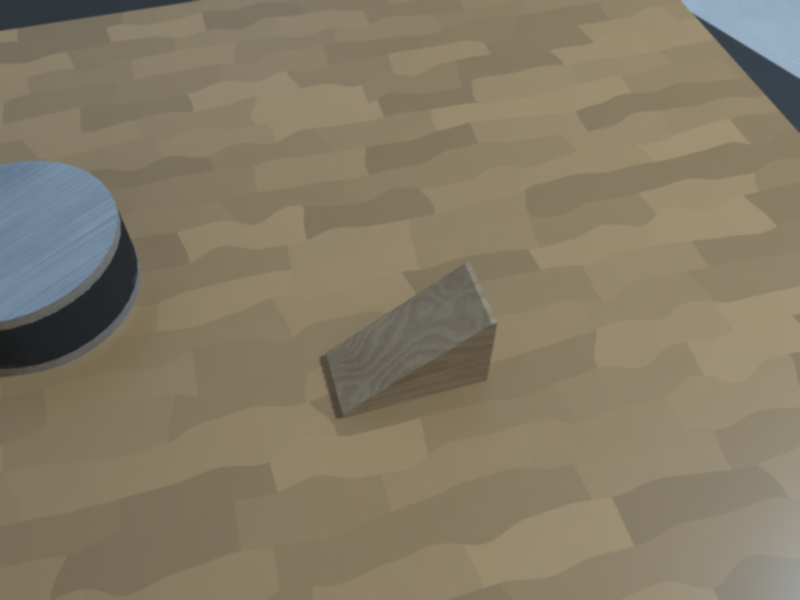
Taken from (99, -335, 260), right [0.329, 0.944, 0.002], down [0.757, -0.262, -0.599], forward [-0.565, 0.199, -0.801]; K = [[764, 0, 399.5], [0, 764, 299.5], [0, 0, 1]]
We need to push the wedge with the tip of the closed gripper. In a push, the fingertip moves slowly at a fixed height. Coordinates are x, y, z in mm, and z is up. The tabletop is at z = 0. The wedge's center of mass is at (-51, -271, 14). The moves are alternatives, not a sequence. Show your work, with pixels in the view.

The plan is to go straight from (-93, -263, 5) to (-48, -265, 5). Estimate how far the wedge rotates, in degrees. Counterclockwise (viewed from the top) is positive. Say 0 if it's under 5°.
Center of mass: (426, 344)
Path: (410, 272) to (444, 358)
Looking along the push, its line passes 7 mm left of the center of mass.
Pushing on the left turns it clockwise.
Answer: -40

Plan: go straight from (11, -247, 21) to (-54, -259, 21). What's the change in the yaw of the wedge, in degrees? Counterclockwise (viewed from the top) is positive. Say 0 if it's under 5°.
Center of mass: (426, 344)
Path: (558, 456) to (454, 317)
Looking along the push, its line passes 13 mm right of the center of mass.
Pushing on the right turns it counterclockwise.
Answer: 40
